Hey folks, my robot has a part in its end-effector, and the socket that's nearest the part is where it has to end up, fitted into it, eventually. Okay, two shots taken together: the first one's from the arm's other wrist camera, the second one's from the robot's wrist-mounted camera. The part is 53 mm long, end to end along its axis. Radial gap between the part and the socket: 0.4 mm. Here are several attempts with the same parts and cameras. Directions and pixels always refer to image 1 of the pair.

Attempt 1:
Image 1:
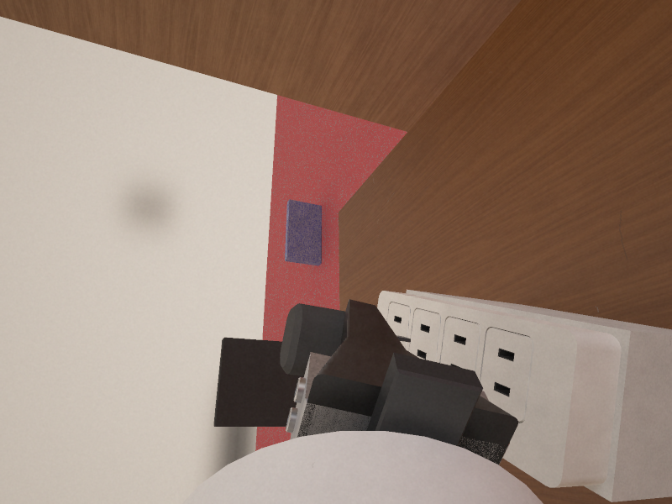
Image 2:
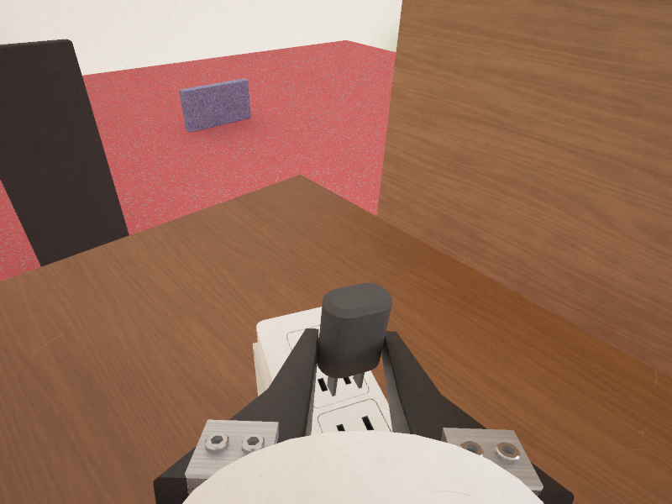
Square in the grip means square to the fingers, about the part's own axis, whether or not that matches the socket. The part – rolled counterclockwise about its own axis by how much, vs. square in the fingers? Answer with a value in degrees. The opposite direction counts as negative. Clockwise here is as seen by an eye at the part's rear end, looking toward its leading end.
24

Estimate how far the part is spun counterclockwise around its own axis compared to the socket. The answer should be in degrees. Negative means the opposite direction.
2

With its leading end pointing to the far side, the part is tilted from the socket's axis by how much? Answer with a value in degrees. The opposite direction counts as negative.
-1

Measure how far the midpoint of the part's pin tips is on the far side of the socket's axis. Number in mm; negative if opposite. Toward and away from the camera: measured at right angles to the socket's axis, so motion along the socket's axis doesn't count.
9.1
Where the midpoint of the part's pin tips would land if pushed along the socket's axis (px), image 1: [444, 357]

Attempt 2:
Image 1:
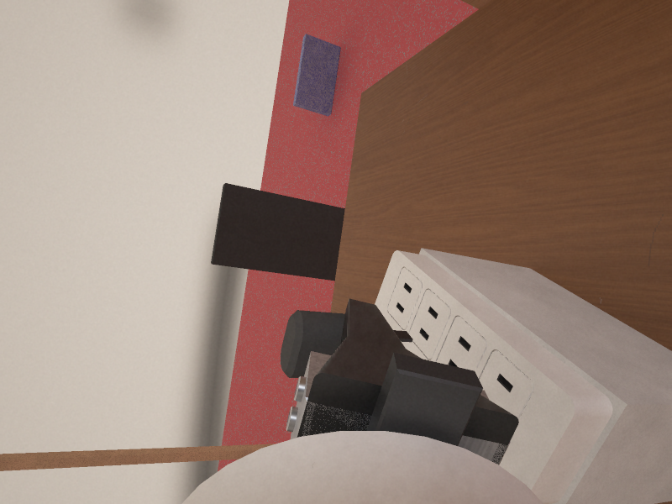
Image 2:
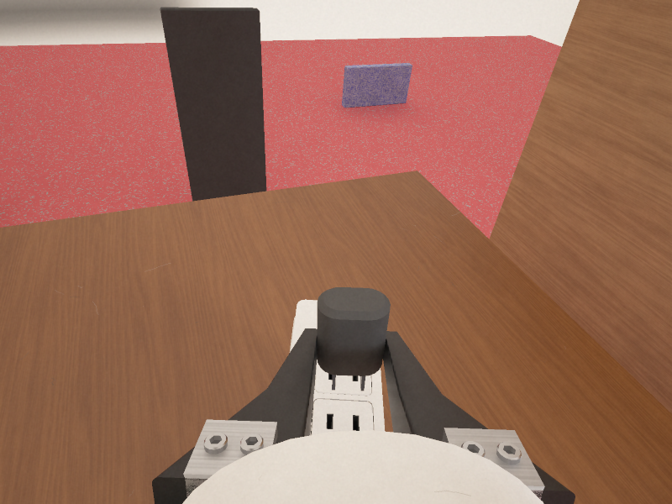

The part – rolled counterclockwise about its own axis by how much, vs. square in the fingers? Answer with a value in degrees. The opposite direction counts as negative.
0

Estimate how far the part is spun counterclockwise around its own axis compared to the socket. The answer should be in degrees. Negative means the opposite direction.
0

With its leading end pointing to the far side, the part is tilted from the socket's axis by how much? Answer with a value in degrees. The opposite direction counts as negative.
-3

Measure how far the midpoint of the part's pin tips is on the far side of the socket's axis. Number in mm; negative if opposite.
1.9
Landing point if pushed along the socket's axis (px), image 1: [456, 352]

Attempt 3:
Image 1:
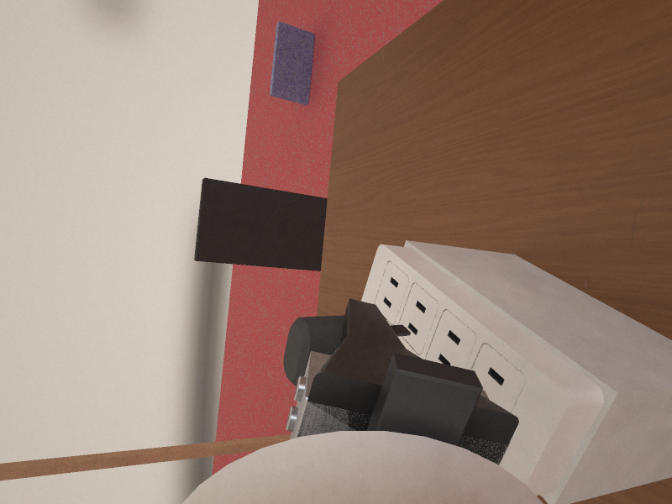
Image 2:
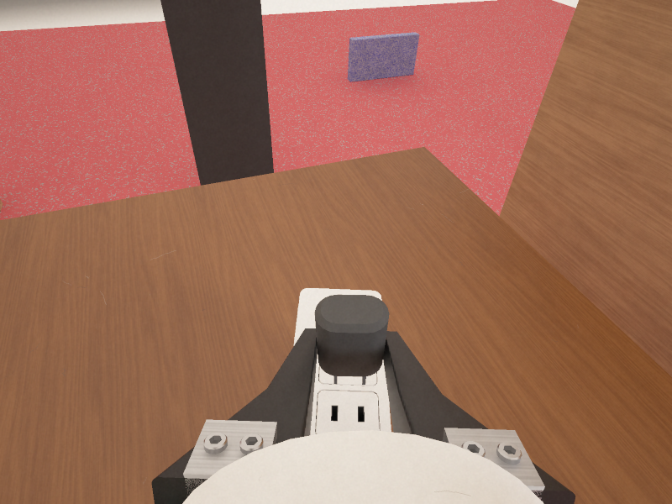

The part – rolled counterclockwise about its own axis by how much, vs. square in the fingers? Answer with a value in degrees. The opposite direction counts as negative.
0

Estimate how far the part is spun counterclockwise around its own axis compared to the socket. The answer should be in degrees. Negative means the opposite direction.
0

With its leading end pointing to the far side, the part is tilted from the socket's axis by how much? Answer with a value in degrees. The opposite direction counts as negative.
2

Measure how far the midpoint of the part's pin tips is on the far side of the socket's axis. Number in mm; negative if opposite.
5.2
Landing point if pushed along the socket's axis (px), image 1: [440, 342]

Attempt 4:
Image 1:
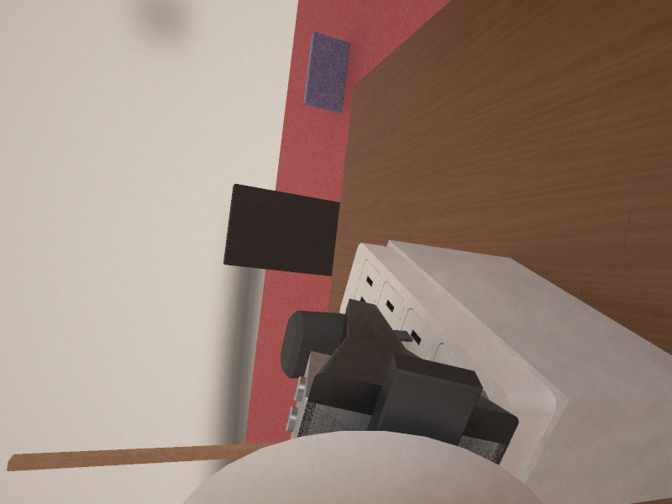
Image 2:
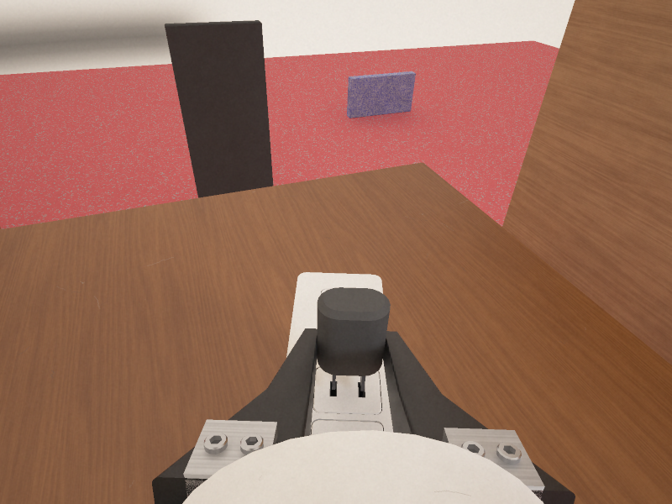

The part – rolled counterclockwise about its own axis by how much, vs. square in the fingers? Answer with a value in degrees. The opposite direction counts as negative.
0

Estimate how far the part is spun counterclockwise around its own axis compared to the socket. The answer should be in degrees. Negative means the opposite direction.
0

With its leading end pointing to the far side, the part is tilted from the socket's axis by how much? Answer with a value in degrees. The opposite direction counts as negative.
0

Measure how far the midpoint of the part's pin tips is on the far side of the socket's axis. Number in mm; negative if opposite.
0.3
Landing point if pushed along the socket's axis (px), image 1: [410, 349]
